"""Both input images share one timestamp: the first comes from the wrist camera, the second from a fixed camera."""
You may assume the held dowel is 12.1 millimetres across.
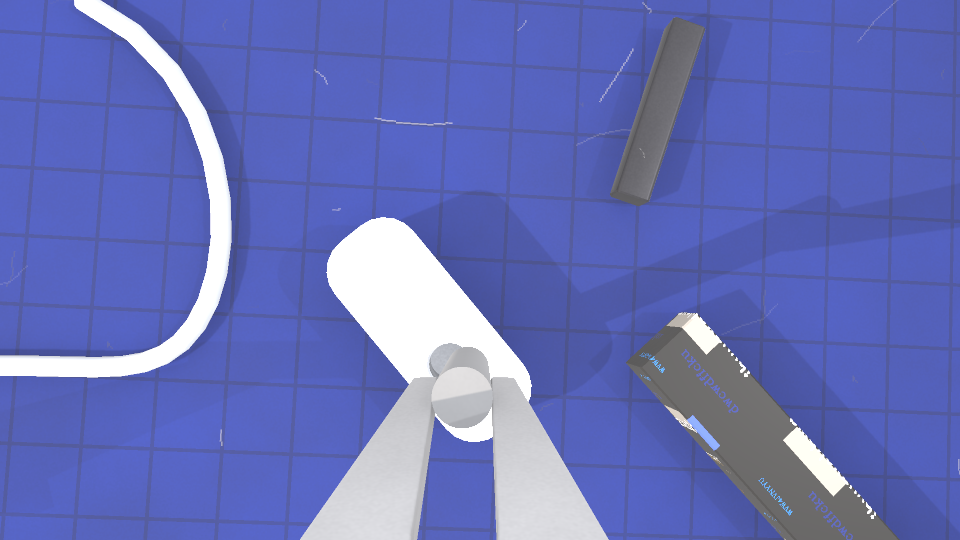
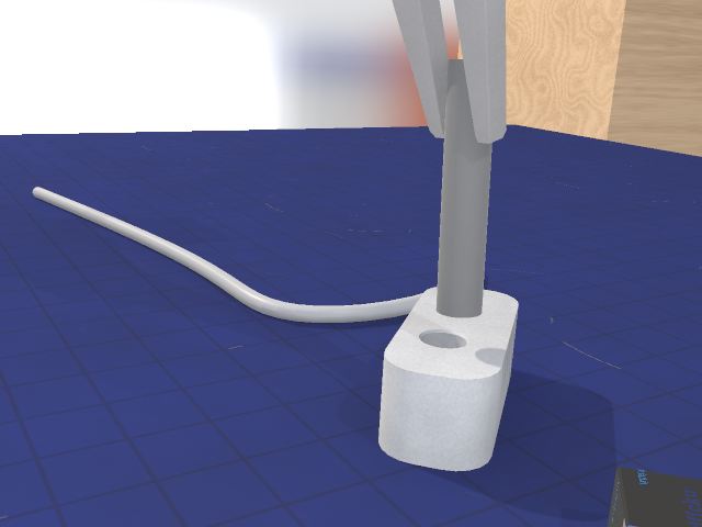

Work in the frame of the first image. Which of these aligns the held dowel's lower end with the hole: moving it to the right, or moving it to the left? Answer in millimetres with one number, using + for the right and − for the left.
-5.0

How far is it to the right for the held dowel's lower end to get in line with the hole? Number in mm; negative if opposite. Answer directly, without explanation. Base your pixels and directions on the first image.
-5.0

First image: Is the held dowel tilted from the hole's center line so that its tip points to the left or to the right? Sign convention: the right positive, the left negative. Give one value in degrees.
3

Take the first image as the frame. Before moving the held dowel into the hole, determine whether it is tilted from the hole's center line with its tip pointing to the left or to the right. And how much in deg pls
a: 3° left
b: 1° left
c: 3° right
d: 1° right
c

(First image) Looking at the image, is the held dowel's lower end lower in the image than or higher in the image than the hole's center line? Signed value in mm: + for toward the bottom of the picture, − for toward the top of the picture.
0.2
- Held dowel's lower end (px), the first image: (467, 367)
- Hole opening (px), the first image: (450, 364)
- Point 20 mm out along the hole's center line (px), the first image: (450, 370)
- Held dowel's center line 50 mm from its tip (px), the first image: (463, 388)
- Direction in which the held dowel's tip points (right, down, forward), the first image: [0.00, 0.05, 1.00]
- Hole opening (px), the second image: (444, 338)
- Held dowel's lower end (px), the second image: (459, 311)
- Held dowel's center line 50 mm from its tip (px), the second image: (469, 120)
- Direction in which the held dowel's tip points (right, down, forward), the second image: [-0.02, 0.97, 0.24]
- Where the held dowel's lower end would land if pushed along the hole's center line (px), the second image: (455, 344)
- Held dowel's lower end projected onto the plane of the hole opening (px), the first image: (466, 364)

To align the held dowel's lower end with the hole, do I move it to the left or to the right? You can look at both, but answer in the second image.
Left
